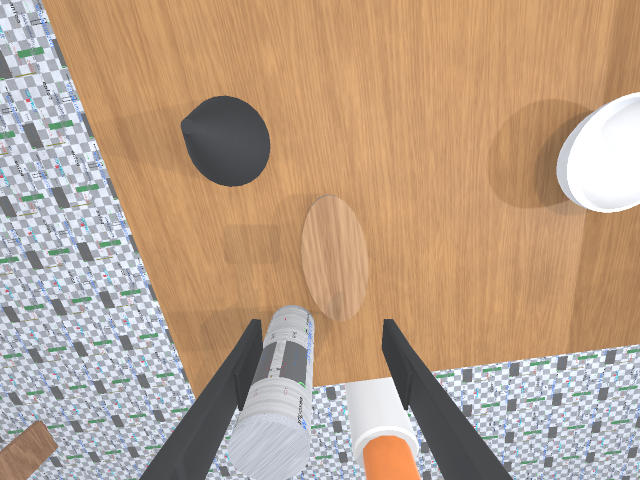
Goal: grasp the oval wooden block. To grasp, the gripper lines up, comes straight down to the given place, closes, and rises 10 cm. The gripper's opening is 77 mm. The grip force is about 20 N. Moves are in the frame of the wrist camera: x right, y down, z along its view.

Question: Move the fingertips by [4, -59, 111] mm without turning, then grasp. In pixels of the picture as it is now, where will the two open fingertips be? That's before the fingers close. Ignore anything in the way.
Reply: [291, 241] and [358, 240]

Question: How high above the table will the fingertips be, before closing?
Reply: -8 mm

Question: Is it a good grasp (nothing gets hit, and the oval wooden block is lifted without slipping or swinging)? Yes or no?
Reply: No

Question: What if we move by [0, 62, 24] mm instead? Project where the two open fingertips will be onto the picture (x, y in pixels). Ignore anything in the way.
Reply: [270, 403] and [373, 402]

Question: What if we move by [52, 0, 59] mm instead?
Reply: [336, 306] and [421, 306]
